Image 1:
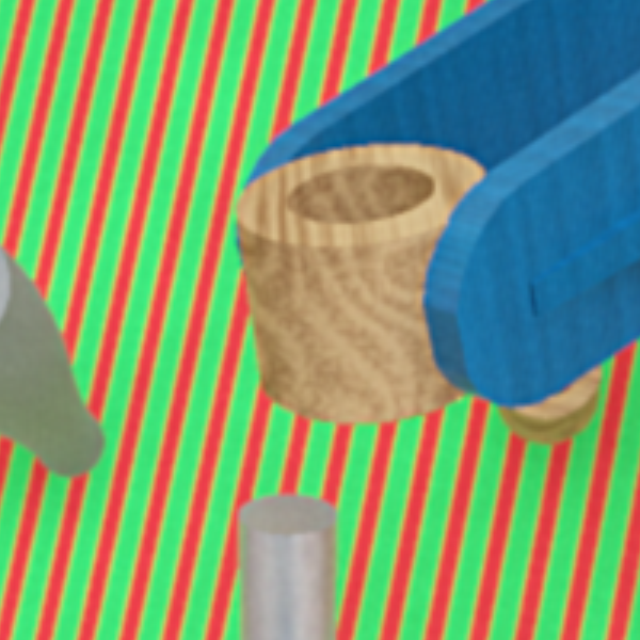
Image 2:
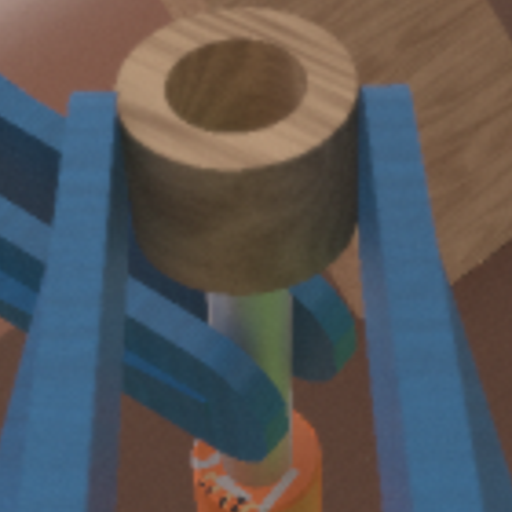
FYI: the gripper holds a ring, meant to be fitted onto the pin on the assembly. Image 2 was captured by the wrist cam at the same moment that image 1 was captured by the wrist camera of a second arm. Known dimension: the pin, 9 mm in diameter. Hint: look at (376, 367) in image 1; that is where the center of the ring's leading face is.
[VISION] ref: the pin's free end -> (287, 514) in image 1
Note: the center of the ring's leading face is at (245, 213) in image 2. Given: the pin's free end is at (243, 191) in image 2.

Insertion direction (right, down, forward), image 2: [0.04, 0.60, 0.80]
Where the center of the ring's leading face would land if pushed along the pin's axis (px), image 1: (373, 483)
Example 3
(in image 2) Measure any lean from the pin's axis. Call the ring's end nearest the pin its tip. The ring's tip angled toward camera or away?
toward
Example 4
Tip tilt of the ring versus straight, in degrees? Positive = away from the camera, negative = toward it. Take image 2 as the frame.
-10°
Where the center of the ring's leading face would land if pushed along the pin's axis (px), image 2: (248, 278)
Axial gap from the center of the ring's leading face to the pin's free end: 11.2 mm
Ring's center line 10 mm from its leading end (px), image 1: (367, 261)
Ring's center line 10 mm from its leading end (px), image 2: (239, 134)
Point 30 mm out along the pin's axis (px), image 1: (287, 169)
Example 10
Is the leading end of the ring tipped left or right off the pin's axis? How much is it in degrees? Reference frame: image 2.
1 deg right
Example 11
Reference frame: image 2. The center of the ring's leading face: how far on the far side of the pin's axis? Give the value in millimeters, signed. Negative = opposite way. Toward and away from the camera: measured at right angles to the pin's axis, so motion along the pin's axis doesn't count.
-10.6
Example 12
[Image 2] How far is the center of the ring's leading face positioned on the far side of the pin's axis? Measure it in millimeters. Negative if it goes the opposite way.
-10.6
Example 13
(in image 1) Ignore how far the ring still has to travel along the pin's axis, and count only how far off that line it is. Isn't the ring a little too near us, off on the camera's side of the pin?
No
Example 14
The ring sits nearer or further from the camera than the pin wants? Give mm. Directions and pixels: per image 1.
Further, 7.1 mm.
